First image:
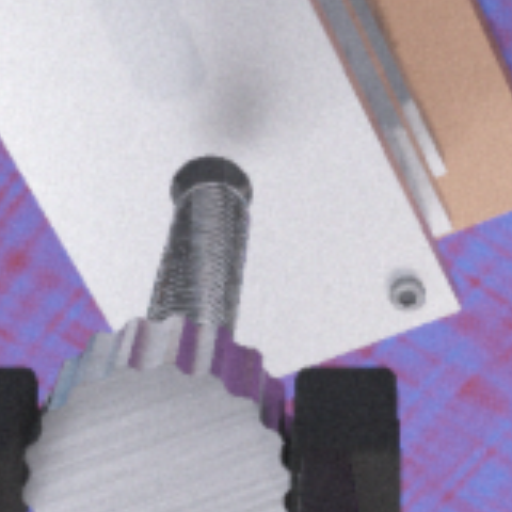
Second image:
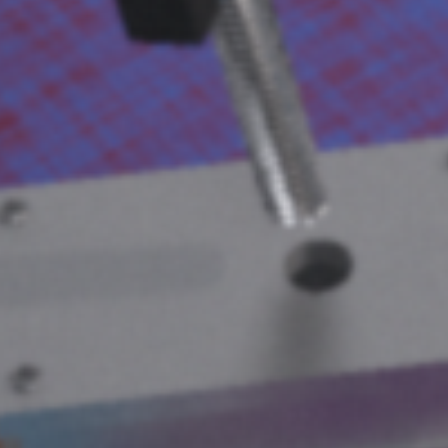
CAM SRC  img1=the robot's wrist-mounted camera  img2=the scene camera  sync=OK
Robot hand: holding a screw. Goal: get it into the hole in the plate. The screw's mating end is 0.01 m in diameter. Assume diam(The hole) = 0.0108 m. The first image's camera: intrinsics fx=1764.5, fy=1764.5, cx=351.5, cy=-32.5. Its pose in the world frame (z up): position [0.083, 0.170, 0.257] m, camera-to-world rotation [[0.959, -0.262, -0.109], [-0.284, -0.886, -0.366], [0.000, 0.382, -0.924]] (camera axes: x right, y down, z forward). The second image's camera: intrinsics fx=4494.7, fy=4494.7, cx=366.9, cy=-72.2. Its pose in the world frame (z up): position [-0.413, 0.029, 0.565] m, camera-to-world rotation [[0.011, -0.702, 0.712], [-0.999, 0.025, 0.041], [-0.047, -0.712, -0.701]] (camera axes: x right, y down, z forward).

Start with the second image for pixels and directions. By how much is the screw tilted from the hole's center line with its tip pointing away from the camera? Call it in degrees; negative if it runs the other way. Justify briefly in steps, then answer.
Tip at [297, 204]
30 mm back along its center line: [255, 61]
If it were straight, that would be at [285, 65]
The difference has a component of 8.3 px further from the camera
At about 4.99 px/mm, that's 8.3 / 4.99 = 1.7 mm
Its rear end leans asin(1.7 / 30) = 3° that way, so its tip points nearer to the camera
=> -3
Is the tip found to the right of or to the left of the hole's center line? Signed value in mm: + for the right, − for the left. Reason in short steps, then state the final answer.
Tip at [297, 204], hole at [318, 265]
Gap along the axis ≈ 11.6 mm
Pushed straight in, it lands at [301, 256]
Its miss has a component of 16.0 px to the left
Scale that way ≈ 6.64 px/mm
Offset = 16.0 / 6.64 = 2.4 mm
=> -2.4
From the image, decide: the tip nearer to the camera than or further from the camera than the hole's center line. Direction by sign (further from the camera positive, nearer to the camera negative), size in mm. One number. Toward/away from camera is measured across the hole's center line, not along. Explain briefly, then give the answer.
The second image: tip at [297, 204], hole at [318, 265]
The first image: tip at [212, 218], hole at [211, 192]
Let g be the gap along the axis, d the offset away from the second image's camera, and s the offset to the right in the second image
s ≈ -2.4 mm
In the second image it looks 9.2 mm out along the axis: 0.66 g + 0.75 d = 9.2
In the first image it looks 3.1 mm out along the axis: 0.5 g - 0.44 d + 0.75 s = 3.1
Solving: g = 11.6 mm, d = 2.1 mm
=> 2.1
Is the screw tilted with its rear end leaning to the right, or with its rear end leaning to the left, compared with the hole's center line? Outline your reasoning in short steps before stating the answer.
Tip at [297, 204]
30 mm back along its center line: [255, 61]
If it were straight, that would be at [285, 65]
The difference has a component of 29.5 px to the left
At about 6.93 px/mm, that's 29.5 / 6.93 = 4.3 mm
Its rear end leans asin(4.3 / 30) = 8° that way, so its tip points to the right
=> left
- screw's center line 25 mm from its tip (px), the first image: [194, 303]
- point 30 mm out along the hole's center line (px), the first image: [191, 322]
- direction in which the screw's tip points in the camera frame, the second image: [0.19, 0.73, 0.66]
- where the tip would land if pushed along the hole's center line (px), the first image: [218, 171]
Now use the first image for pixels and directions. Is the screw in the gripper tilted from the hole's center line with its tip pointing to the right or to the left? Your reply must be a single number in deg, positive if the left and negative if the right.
-1
